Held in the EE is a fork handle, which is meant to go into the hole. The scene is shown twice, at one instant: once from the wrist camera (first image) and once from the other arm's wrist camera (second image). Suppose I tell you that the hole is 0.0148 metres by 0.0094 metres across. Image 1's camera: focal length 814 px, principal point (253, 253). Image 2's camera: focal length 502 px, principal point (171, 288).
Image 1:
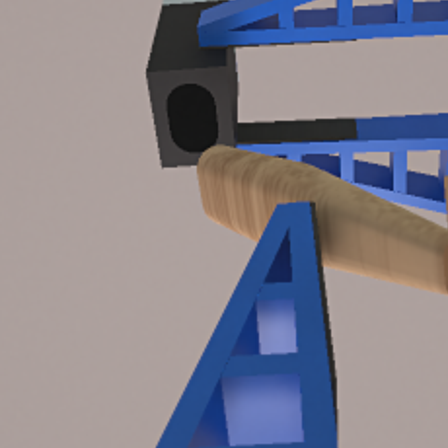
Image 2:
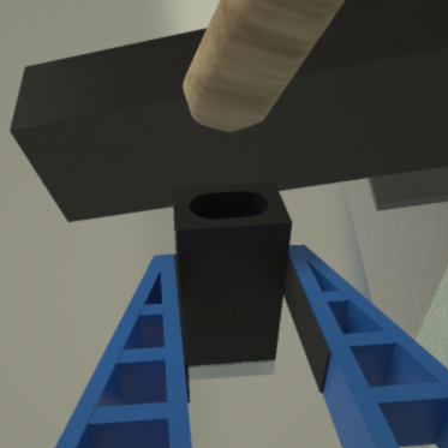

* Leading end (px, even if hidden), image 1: (214, 182)
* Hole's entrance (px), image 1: (192, 119)
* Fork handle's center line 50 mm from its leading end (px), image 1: (355, 231)
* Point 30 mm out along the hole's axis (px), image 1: (182, 204)
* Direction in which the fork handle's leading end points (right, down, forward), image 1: [-0.38, -0.20, 0.90]
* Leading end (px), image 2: (215, 116)
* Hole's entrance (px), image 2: (228, 204)
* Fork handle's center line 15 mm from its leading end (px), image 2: (260, 36)
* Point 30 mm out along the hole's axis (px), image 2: (232, 28)
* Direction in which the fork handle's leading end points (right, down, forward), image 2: [-0.32, 0.41, 0.85]
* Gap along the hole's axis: 19 mm
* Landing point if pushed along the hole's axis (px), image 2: (214, 218)
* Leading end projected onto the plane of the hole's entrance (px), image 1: (217, 131)
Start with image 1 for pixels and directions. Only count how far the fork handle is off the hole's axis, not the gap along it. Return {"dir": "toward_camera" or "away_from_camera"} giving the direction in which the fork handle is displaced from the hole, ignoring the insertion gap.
{"dir": "away_from_camera"}
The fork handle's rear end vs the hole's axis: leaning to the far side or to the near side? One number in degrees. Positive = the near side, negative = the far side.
26
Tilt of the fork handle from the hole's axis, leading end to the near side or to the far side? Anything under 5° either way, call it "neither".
Far side
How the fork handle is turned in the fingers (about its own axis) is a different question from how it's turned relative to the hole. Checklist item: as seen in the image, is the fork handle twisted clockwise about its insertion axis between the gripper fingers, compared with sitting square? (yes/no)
No
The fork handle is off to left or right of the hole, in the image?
Right
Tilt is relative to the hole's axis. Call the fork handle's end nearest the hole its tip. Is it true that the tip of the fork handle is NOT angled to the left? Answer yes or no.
no
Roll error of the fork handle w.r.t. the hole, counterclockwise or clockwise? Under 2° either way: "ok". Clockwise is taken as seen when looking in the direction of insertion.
ok
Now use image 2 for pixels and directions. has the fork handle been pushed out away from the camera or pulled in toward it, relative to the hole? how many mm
pulled in toward the camera, 5 mm
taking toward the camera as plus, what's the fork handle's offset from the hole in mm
+5 mm
